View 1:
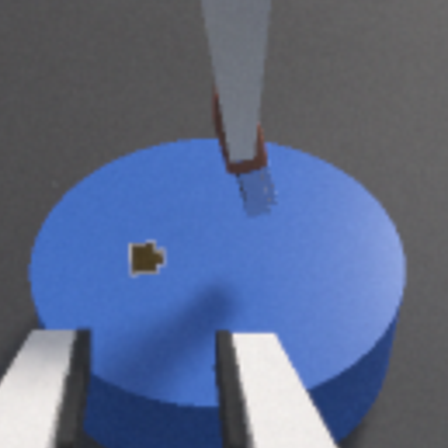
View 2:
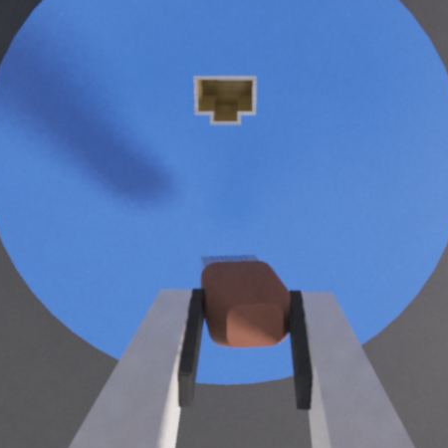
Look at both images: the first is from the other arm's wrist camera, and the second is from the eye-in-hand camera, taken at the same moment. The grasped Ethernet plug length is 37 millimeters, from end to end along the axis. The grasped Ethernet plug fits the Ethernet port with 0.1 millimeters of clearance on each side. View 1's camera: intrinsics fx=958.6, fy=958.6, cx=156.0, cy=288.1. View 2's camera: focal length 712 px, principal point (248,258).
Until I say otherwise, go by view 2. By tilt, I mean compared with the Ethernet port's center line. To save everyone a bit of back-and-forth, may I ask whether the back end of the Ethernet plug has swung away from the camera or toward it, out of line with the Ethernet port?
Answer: Toward
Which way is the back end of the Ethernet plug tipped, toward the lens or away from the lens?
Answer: Toward the lens
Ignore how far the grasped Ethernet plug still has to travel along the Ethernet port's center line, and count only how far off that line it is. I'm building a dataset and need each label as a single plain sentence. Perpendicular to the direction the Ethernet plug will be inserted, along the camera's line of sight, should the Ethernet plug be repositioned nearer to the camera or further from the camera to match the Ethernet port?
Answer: It should be repositioned nearer to the camera.
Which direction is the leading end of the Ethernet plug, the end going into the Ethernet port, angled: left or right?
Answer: left
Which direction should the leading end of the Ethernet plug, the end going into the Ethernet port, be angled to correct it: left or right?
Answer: right
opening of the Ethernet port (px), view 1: (143,258)
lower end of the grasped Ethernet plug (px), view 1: (257,204)
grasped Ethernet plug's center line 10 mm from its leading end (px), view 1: (250,174)
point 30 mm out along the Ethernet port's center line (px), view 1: (136,180)
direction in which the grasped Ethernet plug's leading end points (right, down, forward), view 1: [0.27, 0.75, 0.60]
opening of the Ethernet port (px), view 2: (225,95)
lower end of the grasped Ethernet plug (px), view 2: (227,270)
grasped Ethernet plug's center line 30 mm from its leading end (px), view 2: (248,312)
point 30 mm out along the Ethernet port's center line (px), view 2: (219,133)
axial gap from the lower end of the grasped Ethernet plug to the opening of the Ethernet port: 18 mm
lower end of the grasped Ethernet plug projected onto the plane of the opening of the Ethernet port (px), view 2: (230,236)
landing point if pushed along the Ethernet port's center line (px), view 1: (256,248)
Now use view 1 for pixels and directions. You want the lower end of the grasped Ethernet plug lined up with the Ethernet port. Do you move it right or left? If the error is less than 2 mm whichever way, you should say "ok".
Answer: left
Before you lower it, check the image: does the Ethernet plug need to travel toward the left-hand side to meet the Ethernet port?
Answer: Yes
